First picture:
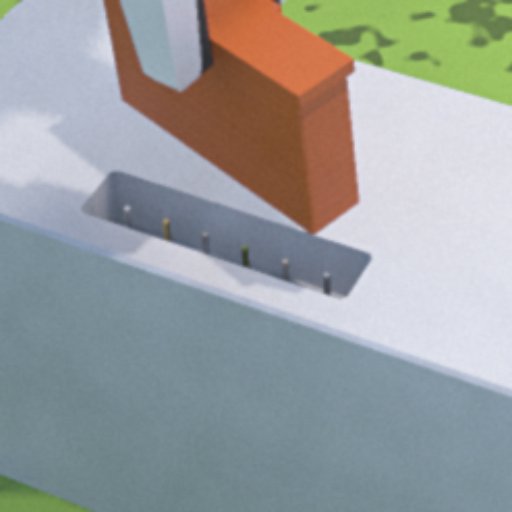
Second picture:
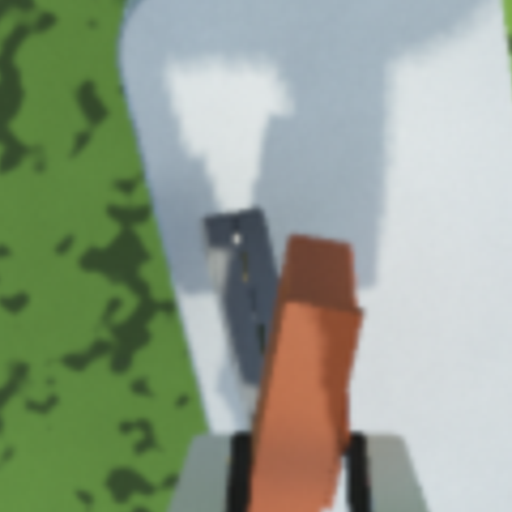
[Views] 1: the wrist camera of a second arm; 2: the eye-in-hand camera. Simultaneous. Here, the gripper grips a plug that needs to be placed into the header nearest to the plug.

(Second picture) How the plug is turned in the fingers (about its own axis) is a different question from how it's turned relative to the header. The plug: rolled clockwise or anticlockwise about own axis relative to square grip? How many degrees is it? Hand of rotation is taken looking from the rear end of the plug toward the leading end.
clockwise, 10°
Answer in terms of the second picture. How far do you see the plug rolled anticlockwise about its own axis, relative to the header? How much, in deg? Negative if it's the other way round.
-21
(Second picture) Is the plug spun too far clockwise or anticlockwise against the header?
clockwise
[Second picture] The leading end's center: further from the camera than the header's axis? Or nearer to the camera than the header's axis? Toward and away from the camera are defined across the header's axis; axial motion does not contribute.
nearer
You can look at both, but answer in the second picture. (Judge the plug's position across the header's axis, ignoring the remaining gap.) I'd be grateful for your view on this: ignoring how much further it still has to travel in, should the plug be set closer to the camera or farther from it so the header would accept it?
farther
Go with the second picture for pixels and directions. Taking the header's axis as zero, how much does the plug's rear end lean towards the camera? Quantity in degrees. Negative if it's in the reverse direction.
+3
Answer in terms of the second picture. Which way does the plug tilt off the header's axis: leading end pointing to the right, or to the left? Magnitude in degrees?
right, 3°
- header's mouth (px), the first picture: x=224, y=232
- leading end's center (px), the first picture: x=236, y=149
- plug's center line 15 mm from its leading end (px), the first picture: x=223, y=61
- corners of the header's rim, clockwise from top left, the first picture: x=112, y=168, x=375, y=254, x=344, y=301, x=77, y=211
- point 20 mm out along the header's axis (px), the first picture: x=216, y=117
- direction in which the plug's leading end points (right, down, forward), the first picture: [0.08, 0.80, 0.60]
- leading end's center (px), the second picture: x=294, y=371
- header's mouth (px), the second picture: x=258, y=339
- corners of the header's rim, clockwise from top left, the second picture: x=195, y=218, x=263, y=205, x=317, y=452, x=254, y=464
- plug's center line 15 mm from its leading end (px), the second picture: x=294, y=426
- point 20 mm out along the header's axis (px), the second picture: x=262, y=413
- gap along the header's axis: 10.9 mm
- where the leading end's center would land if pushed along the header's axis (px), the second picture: x=291, y=332
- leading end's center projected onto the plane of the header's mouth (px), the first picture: x=240, y=210
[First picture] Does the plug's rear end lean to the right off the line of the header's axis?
no
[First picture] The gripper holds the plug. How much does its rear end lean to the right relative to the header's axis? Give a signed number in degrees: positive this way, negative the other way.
-4
